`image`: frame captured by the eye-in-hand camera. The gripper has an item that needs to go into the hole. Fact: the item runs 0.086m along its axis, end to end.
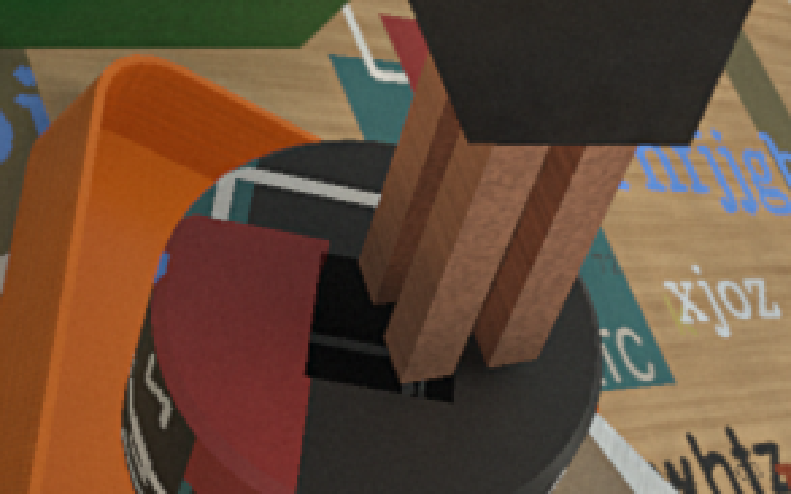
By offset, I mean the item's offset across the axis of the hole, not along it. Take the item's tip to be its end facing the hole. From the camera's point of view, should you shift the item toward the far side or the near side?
The near side
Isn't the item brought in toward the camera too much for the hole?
No
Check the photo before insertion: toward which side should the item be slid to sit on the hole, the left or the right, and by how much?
The left, 5 mm
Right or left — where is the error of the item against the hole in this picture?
Right
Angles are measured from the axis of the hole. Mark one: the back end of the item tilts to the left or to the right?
left
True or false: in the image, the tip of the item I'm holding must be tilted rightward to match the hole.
False
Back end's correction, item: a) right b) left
a
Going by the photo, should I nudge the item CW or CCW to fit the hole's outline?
Nudge it 22° CW.
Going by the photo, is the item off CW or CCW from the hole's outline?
It's off 22° CCW.
